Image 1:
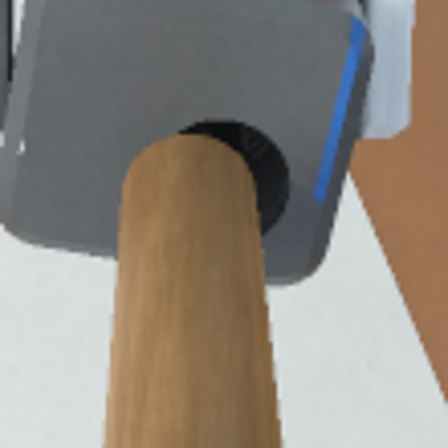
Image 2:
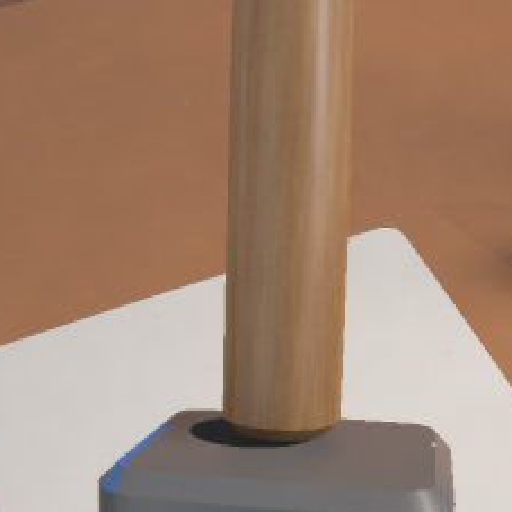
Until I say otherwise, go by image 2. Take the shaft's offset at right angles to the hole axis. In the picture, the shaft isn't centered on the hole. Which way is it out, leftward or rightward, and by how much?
Rightward, 3.9 mm
